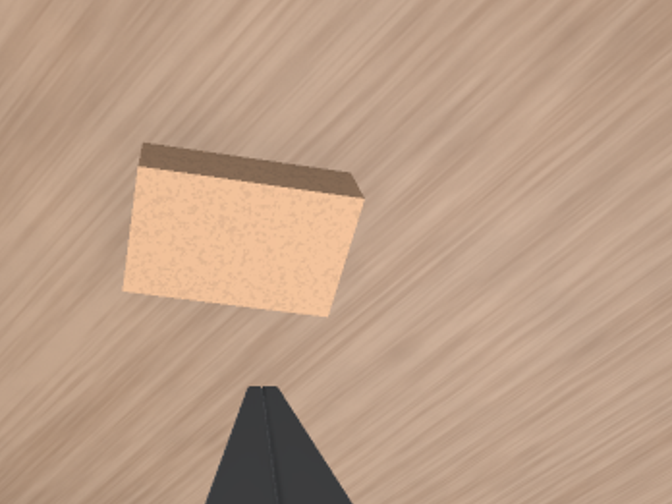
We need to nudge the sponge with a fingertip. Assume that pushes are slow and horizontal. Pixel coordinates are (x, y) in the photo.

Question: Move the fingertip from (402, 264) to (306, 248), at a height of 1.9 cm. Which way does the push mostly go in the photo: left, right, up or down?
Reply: left

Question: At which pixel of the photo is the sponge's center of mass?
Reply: (237, 231)

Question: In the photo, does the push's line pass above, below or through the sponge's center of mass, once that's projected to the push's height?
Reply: Through it

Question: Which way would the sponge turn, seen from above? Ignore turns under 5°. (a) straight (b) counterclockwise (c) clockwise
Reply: a
